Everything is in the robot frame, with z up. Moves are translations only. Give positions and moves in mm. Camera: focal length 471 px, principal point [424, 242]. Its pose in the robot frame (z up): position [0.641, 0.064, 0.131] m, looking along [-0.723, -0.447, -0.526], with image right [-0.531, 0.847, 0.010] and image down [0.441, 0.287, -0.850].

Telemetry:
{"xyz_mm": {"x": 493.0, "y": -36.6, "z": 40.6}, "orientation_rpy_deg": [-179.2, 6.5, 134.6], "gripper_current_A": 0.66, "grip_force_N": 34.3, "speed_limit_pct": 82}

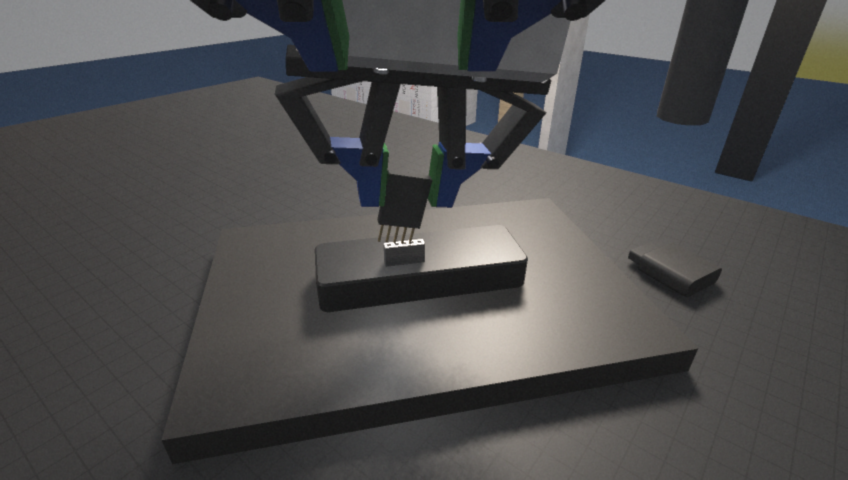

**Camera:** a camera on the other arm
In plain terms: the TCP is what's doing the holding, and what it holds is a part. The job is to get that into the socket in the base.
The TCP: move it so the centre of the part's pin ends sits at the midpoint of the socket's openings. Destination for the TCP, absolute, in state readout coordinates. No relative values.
{"x": 487.4, "y": -35.1, "z": 37.8}
